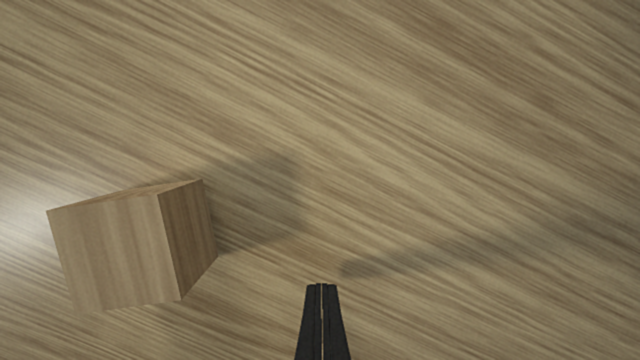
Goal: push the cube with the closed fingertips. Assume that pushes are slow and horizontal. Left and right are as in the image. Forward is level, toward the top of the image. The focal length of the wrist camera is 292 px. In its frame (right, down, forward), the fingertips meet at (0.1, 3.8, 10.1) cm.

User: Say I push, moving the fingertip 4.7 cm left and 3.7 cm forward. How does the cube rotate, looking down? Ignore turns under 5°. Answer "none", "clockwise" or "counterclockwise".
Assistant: counterclockwise
